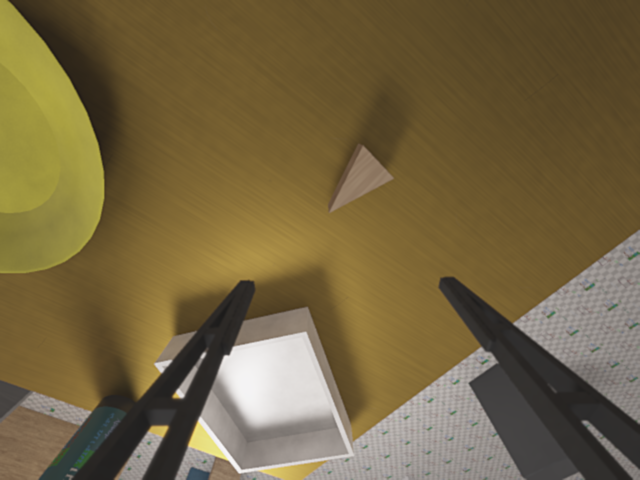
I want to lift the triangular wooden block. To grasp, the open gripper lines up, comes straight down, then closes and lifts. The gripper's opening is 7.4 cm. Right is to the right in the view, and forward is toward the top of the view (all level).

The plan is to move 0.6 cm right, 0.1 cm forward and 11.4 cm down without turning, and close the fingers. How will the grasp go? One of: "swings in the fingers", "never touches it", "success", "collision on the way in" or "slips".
success

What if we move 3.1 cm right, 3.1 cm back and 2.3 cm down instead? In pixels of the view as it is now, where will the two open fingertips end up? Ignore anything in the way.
(329, 307) and (467, 305)

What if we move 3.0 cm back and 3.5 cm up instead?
(240, 421) and (466, 418)

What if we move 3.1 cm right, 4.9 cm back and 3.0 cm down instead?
(327, 324) and (452, 322)

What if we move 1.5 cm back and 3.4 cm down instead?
(272, 272) and (406, 270)
